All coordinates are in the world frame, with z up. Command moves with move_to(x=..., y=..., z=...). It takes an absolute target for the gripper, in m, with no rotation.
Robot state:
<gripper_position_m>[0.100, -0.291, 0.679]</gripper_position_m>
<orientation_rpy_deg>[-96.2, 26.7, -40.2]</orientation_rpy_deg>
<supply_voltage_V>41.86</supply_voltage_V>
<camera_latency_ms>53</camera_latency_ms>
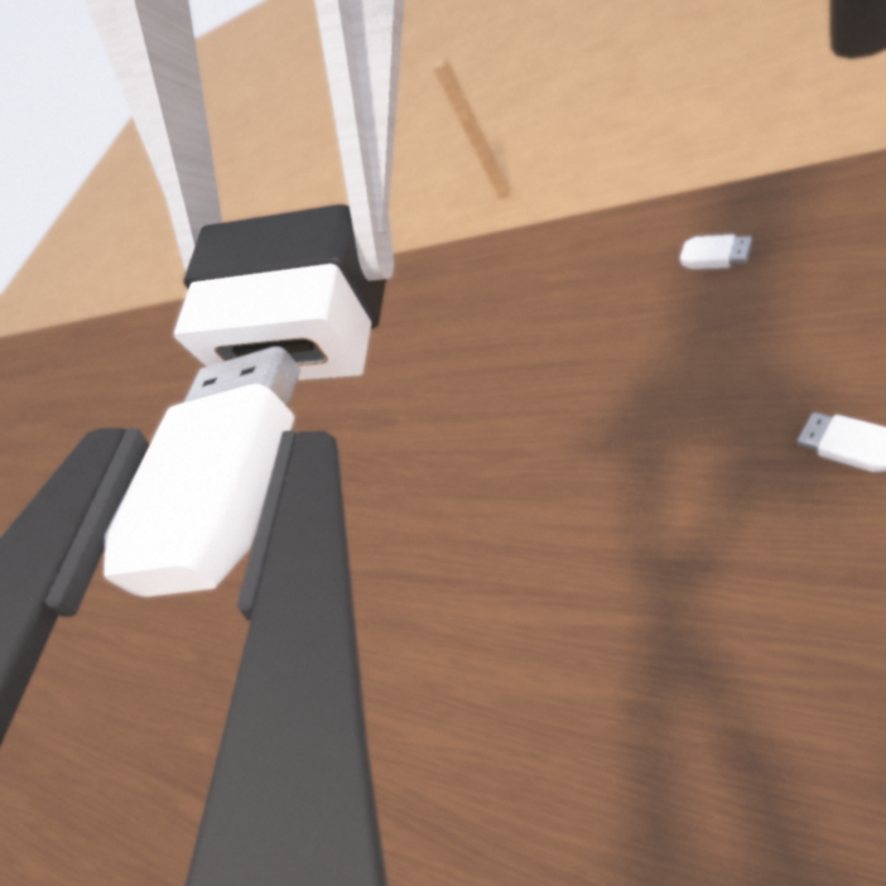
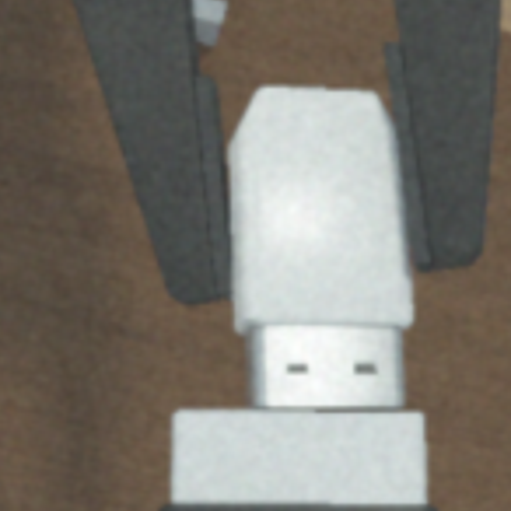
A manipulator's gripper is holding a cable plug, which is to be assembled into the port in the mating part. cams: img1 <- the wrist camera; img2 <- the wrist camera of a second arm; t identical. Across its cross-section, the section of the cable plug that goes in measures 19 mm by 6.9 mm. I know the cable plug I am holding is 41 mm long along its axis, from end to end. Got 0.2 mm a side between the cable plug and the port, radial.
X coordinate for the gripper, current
0.100

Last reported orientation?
[-96.2, 26.7, -40.2]
